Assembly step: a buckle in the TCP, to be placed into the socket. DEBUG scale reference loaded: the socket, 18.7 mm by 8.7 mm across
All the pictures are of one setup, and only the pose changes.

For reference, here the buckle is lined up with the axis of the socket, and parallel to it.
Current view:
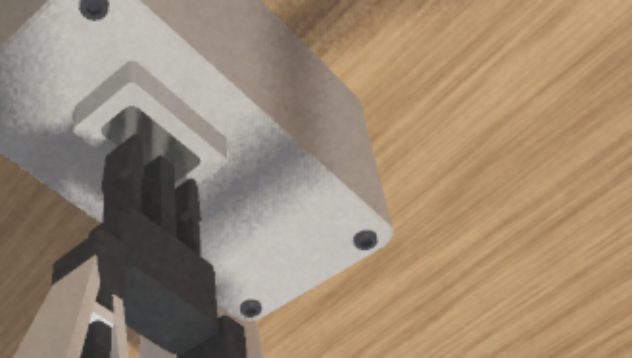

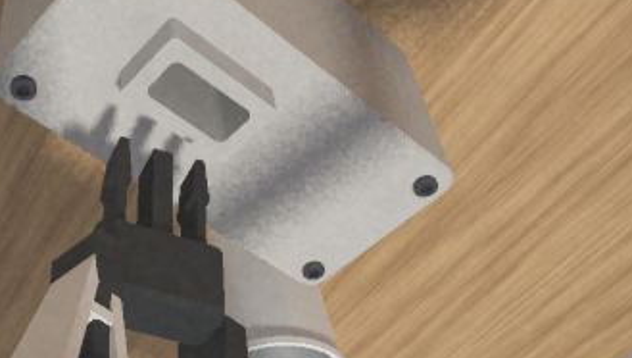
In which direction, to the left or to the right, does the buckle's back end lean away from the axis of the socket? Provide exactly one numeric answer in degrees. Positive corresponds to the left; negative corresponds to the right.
3.1

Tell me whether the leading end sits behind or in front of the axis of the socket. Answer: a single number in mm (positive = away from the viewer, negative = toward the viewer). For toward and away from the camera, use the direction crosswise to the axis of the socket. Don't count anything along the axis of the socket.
4.0

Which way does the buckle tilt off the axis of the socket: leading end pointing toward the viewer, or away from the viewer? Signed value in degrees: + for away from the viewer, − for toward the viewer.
-4.2
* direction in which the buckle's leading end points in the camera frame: [0.02, -0.77, 0.63]

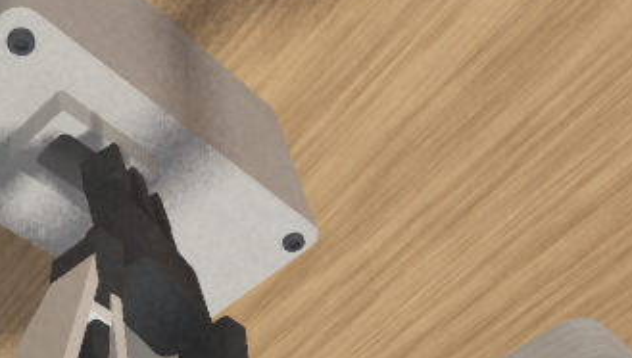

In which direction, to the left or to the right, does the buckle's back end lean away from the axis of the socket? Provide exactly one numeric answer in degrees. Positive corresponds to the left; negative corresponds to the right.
-3.8

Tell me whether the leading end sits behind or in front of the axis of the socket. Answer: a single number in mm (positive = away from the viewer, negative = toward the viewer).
-4.9

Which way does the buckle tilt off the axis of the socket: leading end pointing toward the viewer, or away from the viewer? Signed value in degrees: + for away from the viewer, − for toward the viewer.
3.2
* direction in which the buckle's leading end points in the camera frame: [-0.18, -0.67, 0.72]

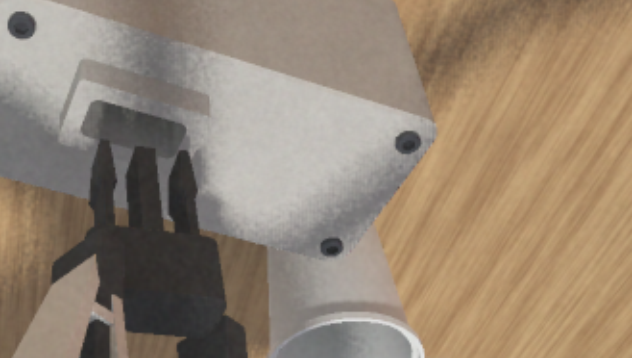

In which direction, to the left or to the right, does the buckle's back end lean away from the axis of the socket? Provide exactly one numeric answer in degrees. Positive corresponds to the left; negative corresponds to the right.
-4.0

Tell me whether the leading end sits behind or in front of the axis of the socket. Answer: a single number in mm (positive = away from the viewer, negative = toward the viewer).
-2.7

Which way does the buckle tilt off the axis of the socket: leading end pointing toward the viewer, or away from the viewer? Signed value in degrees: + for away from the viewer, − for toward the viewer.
-4.2
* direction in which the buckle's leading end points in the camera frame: [-0.07, -0.79, 0.61]

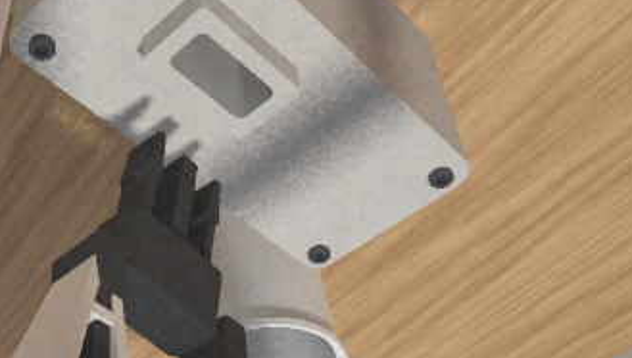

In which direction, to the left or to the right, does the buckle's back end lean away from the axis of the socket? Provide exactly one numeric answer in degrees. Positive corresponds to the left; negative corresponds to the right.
7.6

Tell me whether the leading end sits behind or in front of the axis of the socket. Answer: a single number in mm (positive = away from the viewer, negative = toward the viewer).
10.4

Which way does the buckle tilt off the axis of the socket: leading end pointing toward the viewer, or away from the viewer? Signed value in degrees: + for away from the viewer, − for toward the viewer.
-0.1
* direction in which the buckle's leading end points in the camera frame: [0.14, -0.75, 0.65]

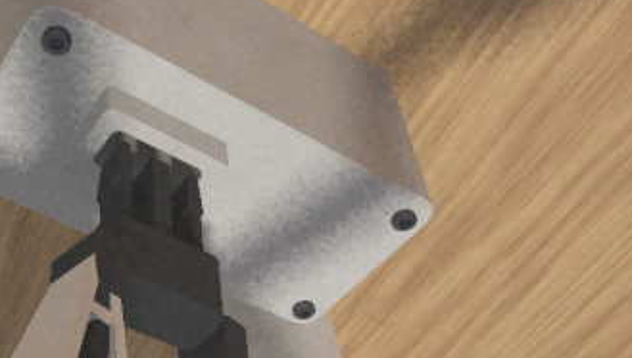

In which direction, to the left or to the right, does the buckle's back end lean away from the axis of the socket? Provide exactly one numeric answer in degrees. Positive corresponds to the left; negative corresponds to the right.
-0.1

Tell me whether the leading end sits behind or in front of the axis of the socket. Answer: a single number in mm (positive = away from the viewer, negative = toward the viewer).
0.3

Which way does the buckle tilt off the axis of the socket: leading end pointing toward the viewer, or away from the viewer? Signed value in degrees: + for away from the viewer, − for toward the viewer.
0.2
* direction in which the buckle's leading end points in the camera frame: [-0.01, -0.72, 0.69]

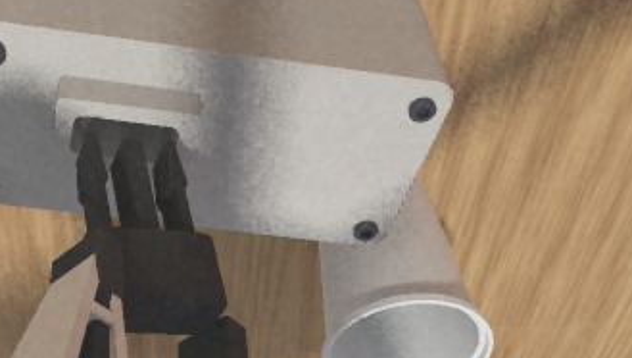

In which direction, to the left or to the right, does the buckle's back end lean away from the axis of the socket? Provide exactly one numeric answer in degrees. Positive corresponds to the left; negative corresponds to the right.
-9.3

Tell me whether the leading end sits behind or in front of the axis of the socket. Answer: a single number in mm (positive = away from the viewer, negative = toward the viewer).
-2.6

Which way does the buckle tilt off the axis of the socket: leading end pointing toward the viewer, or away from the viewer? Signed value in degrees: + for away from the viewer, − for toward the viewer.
-8.8
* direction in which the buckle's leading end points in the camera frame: [-0.16, -0.83, 0.54]

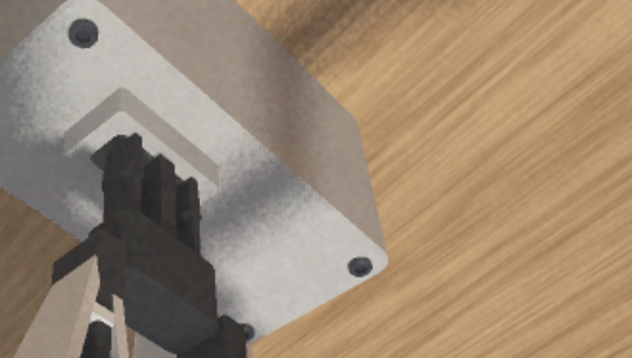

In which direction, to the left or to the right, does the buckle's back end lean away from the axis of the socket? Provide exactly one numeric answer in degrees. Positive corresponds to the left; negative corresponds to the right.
-0.3

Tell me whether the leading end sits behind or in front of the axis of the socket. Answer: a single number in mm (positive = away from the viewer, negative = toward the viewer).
-1.5

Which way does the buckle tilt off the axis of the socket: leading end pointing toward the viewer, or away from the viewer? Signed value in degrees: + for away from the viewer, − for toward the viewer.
-0.1
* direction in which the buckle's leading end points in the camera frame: [0.00, -0.75, 0.67]
